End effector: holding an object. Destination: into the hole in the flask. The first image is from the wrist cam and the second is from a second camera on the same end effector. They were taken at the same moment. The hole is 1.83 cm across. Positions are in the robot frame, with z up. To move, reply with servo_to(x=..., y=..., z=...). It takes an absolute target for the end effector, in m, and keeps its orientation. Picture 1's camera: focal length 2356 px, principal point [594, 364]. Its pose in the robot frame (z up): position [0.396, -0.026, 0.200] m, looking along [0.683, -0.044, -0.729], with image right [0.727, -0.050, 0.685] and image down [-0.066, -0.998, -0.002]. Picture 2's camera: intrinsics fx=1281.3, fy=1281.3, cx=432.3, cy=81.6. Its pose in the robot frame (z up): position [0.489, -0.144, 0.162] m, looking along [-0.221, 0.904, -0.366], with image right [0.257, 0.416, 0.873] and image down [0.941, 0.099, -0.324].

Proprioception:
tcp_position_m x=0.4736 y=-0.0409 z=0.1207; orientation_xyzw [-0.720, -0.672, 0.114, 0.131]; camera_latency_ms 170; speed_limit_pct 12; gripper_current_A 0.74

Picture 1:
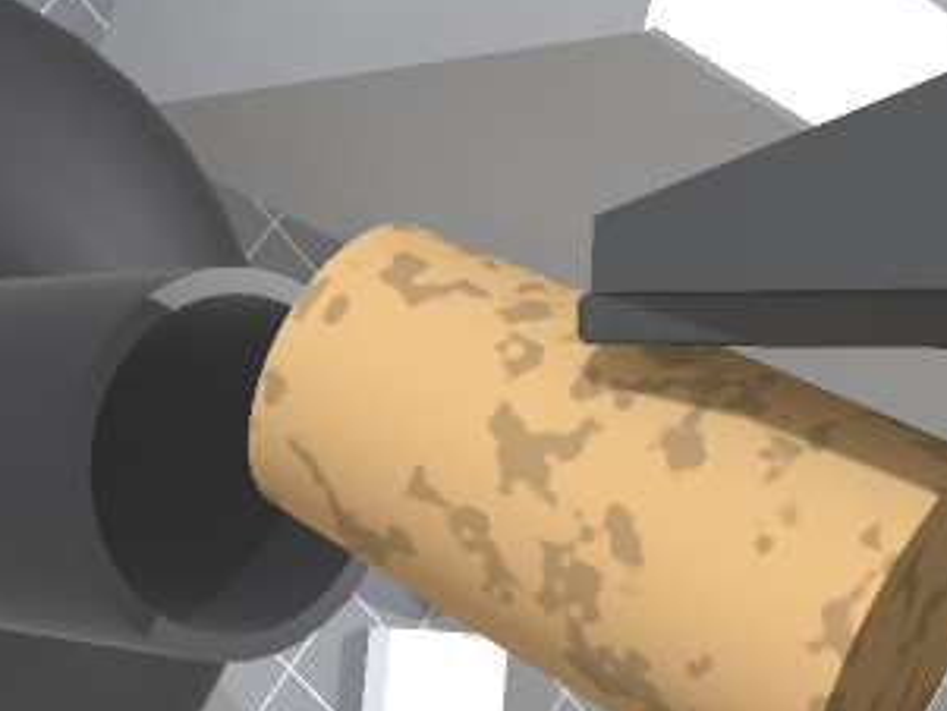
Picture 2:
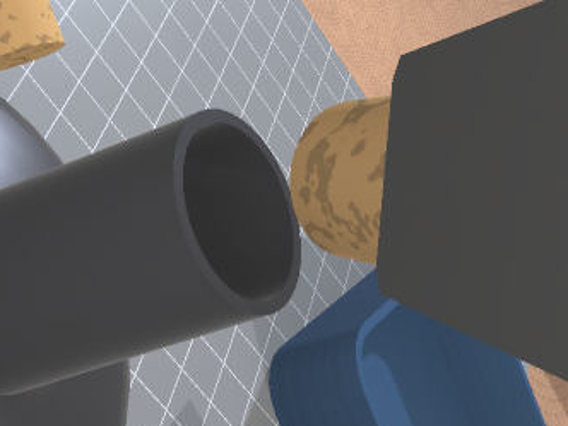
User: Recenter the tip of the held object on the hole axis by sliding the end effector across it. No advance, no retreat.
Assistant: servo_to(x=0.4738, y=-0.0461, z=0.1207)

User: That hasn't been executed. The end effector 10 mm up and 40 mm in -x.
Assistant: servo_to(x=0.4336, y=-0.0409, z=0.1307)
